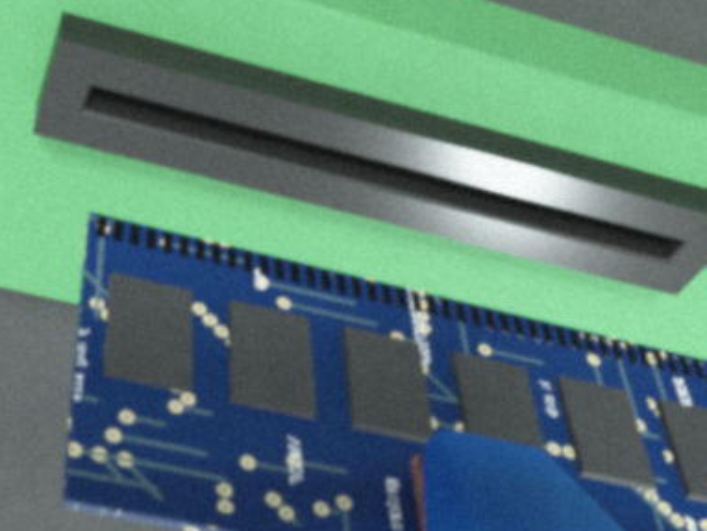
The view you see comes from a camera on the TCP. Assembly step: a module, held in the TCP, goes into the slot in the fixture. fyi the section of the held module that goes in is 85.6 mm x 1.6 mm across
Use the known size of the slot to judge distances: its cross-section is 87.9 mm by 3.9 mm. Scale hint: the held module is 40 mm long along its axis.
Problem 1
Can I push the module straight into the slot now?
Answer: Yes. It's lined up and straight, so push it straight in.
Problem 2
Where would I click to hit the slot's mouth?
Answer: (399,180)
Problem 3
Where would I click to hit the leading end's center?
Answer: (420,294)
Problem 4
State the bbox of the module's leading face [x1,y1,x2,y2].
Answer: [102, 214, 705, 365]
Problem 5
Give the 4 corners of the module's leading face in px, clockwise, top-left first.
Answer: (106,214), (705,358), (697,365), (102,223)
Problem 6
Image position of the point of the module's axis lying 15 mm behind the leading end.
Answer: (436,389)
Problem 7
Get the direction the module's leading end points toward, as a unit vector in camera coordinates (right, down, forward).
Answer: [0.04, -0.79, 0.61]
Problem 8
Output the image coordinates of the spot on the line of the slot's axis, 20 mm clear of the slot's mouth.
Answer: (418,287)
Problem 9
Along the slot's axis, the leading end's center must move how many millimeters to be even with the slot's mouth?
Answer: 21.1 mm
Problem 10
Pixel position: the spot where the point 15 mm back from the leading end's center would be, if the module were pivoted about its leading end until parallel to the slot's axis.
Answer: (437,389)
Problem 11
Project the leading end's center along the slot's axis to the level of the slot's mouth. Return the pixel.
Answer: (399,180)
